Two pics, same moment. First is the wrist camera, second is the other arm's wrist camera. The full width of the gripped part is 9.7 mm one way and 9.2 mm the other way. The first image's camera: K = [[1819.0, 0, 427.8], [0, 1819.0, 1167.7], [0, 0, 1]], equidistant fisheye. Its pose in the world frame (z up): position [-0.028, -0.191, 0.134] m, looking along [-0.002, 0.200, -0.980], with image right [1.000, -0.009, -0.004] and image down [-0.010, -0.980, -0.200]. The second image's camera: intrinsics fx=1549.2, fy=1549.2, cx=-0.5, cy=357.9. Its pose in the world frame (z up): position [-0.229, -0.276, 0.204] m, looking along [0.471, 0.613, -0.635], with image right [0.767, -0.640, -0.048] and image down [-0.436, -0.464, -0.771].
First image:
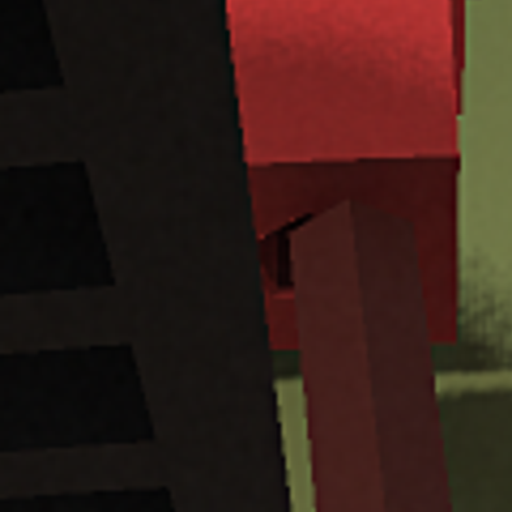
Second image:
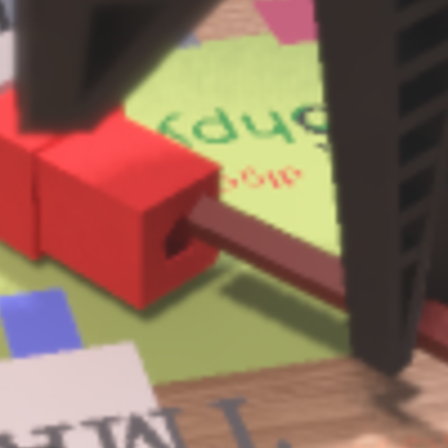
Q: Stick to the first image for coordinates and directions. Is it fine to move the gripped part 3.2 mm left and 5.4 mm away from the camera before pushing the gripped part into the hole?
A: Not yet. Tilt the gripped part's back end 4° left, pivoting on its tip. Then make that move, and push it straight in.
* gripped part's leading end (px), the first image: (351, 239)
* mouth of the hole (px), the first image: (311, 260)
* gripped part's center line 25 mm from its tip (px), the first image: (381, 497)
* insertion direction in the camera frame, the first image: [-0.04, -0.98, 0.20]
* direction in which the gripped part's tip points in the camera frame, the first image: [-0.11, -0.98, 0.19]
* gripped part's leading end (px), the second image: (202, 215)
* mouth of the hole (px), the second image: (181, 238)
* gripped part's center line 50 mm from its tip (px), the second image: (410, 315)
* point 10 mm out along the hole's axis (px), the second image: (217, 257)
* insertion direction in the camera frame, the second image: [-0.66, -0.45, 0.60]
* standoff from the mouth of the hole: 2.5 mm
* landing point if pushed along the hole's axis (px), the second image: (193, 210)
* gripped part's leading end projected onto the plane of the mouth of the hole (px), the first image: (351, 217)
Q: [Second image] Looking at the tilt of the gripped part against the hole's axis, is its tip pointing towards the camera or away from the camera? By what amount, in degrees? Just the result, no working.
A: towards, 3°
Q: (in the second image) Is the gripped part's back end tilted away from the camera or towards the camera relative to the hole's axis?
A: away
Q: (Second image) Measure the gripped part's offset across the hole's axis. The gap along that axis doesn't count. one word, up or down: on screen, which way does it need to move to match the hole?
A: down
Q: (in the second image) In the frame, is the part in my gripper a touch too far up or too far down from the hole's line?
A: up
